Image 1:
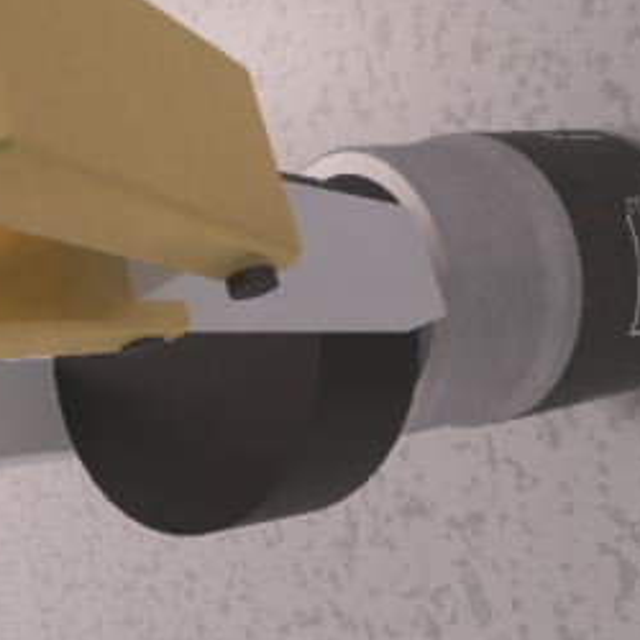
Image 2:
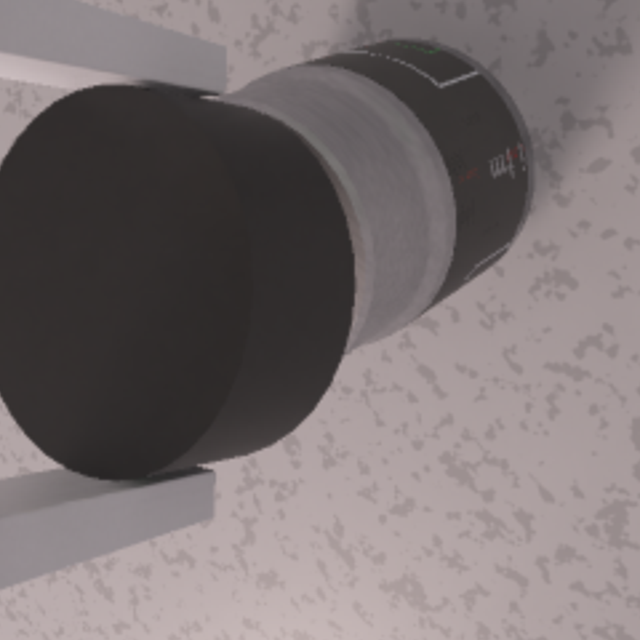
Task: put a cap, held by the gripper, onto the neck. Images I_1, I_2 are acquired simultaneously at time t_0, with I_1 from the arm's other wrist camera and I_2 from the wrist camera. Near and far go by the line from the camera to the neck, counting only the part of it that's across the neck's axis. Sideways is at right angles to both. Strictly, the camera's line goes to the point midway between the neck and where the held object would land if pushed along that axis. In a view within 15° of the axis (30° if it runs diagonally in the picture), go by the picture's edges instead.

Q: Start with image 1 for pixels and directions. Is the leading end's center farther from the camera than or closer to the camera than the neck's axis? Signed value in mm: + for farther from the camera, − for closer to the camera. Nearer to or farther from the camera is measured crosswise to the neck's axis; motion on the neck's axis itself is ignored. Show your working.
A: Image 1: leading end at (273, 343), neck at (349, 295)
Image 2: leading end at (203, 279), neck at (238, 245)
Let g be the gap along the axis, d the offset away from image 1's camera, and s the offset downward in image 1
s ≈ 6.3 mm
In image 1 it looks 13.2 mm out along the axis: 0.78 g + 0.63 d - 0.01 s = 13.2
In image 2 it looks 2.5 mm across the axis (down is positive): 0.81 d + 0.59 s = 2.5
Solving: g = 18.2 mm, d = -1.5 mm
So: -1.5
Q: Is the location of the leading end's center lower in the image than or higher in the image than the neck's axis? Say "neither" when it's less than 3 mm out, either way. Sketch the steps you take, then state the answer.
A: Leading end at (273, 343), neck at (349, 295)
Gap along the axis ≈ 18.4 mm
Pushed straight on, it lands at (360, 330)
Its miss has a component of 36.2 px down in the image
Scale that way ≈ 5.78 px/mm
Offset = 36.2 / 5.78 = 6.3 mm
So: lower
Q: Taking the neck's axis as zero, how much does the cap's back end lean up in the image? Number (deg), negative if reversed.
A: 6
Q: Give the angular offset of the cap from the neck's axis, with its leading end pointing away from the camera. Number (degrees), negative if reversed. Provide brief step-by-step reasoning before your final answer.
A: If it were straight, the cap would be seen about 56° from end-on
It's seen about 40° from end-on
Its back end leans 56 - 40 = 16° closer to the camera, so its leading end points farther from the camera
So: 16
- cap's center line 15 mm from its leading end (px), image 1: (209, 344)
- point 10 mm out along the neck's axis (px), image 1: (303, 301)
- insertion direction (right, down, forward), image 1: [0.85, -0.11, 0.51]
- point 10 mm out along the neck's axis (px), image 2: (203, 262)
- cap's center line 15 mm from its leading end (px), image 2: (137, 280)
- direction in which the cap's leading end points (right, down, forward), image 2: [0.69, 0.02, 0.72]
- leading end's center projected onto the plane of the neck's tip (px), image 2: (269, 247)
